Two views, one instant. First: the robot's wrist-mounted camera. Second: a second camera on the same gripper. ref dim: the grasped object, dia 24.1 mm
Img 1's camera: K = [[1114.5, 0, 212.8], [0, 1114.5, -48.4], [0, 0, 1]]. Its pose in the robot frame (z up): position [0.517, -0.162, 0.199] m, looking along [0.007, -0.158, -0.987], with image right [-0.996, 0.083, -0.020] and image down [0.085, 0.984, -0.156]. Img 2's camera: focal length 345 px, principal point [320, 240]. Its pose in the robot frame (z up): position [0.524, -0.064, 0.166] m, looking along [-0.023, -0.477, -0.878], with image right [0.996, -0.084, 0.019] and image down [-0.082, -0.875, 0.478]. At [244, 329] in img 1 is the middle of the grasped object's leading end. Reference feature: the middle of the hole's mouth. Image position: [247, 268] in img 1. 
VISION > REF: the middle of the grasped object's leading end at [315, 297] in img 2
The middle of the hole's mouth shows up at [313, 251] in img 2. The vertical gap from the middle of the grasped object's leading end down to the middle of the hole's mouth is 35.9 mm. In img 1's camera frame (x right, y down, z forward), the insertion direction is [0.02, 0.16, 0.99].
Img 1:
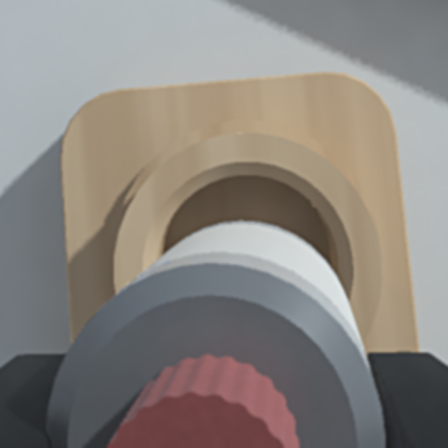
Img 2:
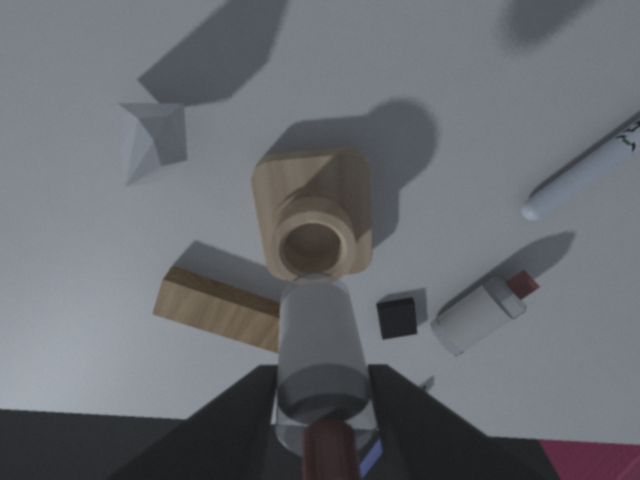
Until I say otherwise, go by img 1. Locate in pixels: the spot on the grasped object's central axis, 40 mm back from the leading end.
[220, 413]

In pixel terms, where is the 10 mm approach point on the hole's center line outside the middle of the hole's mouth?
[248, 277]

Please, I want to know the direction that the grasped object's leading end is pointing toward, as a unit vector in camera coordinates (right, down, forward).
[0.07, 0.17, 0.98]

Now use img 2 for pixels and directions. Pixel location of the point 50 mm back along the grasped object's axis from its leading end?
[328, 436]

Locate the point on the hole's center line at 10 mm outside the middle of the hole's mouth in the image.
[313, 263]

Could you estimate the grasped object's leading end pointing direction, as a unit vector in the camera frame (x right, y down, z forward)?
[-0.07, -0.49, 0.87]

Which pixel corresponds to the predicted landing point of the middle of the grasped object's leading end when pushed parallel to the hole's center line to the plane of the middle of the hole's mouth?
[314, 247]

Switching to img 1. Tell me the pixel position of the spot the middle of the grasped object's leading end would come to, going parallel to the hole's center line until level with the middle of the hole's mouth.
[242, 285]

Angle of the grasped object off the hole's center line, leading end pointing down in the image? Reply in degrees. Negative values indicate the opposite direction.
+0.9

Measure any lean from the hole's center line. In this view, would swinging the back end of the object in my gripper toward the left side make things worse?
Yes

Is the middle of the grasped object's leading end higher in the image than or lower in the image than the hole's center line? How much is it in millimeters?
lower, 2.3 mm

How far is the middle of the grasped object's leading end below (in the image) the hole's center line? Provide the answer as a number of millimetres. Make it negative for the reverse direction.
+2.3
